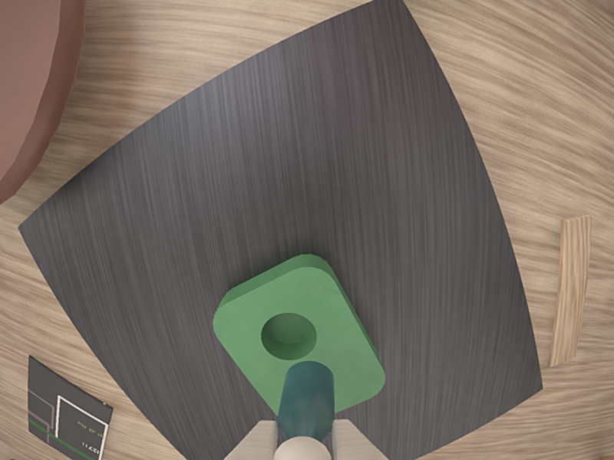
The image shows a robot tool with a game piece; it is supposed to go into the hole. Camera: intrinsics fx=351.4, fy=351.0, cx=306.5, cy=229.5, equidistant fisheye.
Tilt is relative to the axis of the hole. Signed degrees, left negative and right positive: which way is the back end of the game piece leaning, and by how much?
-4°
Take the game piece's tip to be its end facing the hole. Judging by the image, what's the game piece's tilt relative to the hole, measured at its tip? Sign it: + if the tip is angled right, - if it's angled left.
4°
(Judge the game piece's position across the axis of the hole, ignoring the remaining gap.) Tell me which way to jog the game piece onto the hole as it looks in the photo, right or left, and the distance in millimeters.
Left, 5.8 millimeters
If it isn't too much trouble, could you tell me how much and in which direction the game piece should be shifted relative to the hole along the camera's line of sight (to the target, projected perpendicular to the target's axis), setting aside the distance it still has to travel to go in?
6.0 mm toward the camera
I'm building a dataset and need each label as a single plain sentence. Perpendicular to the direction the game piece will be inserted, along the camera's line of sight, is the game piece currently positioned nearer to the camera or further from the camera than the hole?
It is positioned further from the camera.
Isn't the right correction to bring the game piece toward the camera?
Yes
